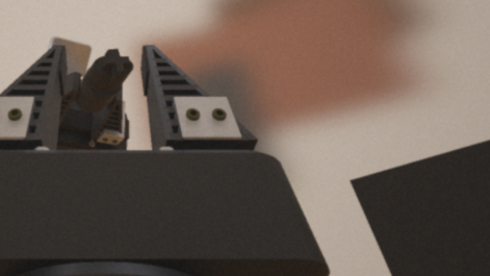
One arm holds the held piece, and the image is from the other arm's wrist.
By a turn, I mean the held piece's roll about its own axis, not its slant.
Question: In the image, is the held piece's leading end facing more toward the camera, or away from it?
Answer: Toward
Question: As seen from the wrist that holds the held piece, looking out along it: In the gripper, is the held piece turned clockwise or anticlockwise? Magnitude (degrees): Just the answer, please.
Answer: Clockwise, 17°
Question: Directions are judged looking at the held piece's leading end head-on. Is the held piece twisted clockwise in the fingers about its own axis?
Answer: No
